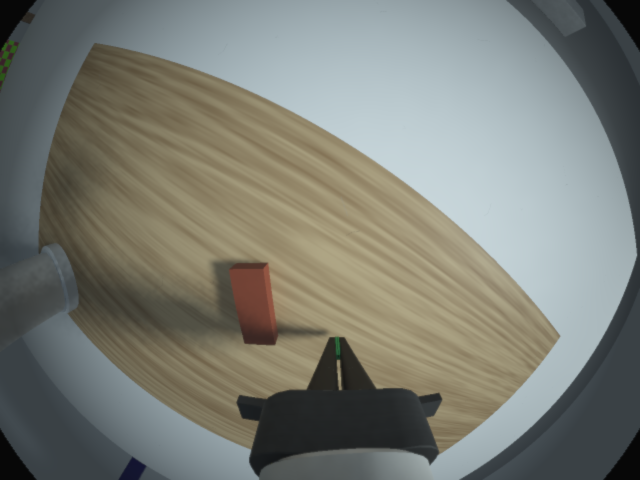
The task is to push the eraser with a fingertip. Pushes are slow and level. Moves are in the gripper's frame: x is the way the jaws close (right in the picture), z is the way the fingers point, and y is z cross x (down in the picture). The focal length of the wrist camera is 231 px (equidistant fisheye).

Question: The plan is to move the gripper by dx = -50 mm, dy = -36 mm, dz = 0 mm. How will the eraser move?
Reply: It slides, and turns counterclockwise by about 20° (seen from above).

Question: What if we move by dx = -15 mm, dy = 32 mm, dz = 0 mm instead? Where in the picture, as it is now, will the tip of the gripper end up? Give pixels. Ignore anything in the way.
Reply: (315, 370)

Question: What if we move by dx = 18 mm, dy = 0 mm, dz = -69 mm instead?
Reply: (380, 420)
